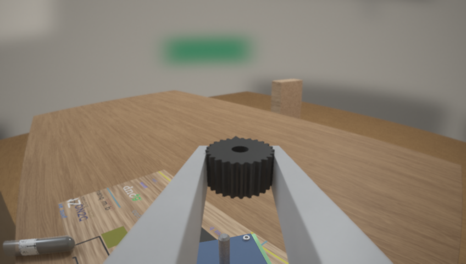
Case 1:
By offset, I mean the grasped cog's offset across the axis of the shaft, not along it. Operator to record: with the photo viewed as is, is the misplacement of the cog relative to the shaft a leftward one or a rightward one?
Rightward
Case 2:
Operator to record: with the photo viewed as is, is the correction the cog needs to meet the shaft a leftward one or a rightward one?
Leftward
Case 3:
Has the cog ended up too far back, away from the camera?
Yes
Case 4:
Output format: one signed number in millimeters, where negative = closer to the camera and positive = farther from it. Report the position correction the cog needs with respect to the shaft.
-5.2
